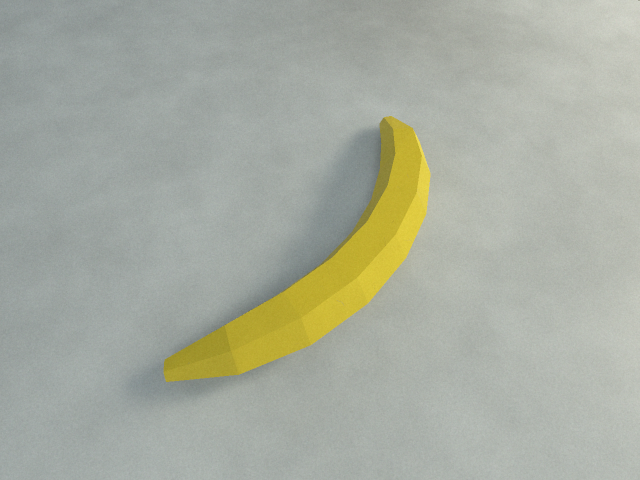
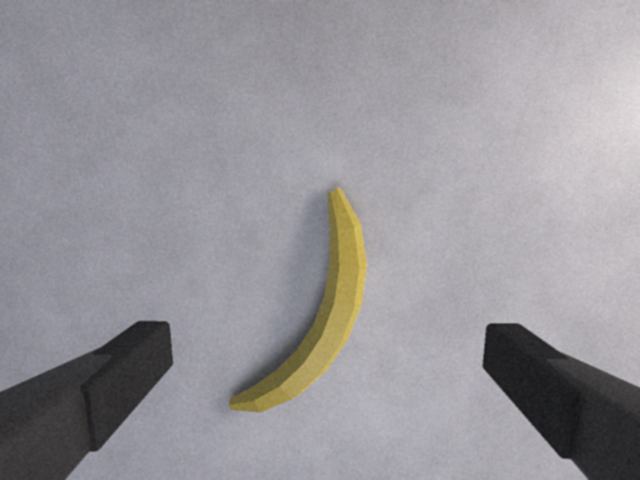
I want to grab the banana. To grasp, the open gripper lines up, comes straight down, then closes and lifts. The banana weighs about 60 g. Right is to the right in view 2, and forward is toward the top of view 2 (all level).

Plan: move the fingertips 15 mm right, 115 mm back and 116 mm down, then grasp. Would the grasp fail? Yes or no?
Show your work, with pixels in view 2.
Open fingertips: (282, 410) and (409, 412)
Their height above the table: 7 mm
Way in: a finger hits the banana at (267, 409).
Answer: Yes

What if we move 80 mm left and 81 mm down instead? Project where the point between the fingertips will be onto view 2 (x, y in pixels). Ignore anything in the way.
(184, 271)

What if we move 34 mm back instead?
(325, 444)

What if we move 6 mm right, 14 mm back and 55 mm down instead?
(338, 314)

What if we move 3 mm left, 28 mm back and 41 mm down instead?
(320, 356)
